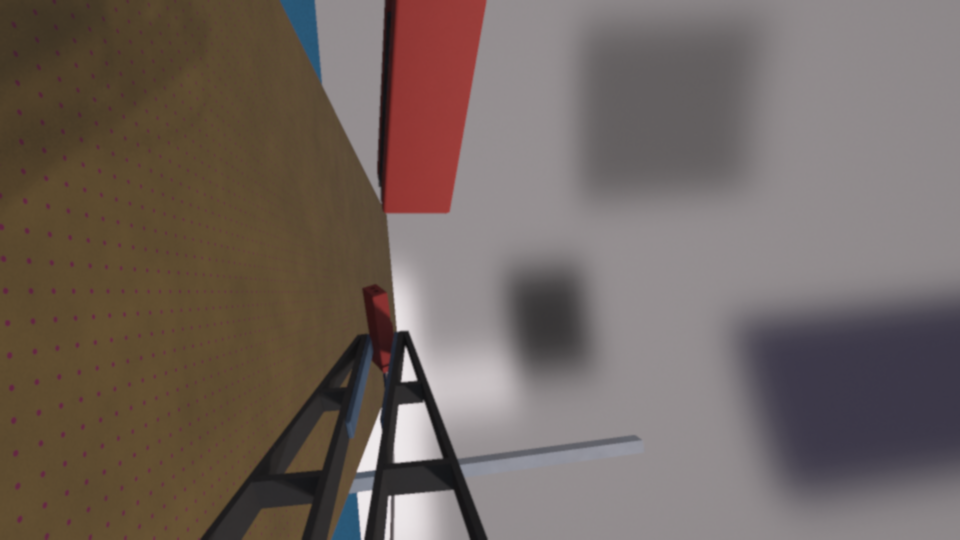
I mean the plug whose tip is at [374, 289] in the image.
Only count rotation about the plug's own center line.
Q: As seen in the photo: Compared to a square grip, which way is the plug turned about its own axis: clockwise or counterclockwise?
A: counterclockwise
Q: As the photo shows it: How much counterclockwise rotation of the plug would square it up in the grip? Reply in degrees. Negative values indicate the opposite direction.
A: -32
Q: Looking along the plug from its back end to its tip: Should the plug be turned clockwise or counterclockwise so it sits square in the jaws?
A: counterclockwise
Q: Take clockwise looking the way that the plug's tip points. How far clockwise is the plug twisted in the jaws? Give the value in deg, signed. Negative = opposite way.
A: 32
